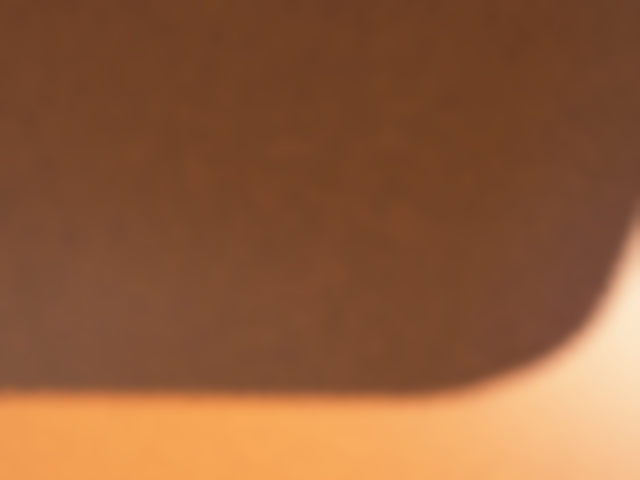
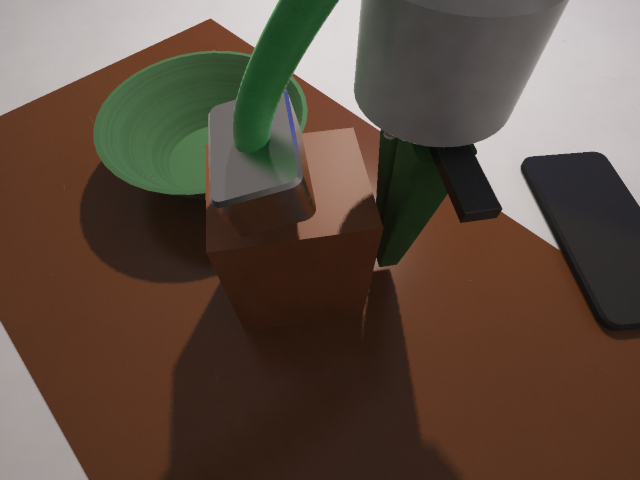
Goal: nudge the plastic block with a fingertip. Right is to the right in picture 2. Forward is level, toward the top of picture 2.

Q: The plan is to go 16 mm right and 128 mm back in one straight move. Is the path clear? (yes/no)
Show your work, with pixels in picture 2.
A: Path of the gripper's tip: (385, 257) to (439, 478)
Height above the table: 12 mm to 12 mm
Nothing is in the way.
Answer: yes
